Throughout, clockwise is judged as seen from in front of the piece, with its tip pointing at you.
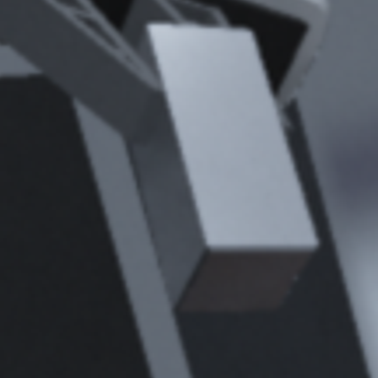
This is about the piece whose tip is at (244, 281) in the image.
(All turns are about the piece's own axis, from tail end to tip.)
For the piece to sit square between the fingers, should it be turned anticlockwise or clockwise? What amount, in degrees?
Clockwise, 16°

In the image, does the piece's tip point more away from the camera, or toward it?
Toward
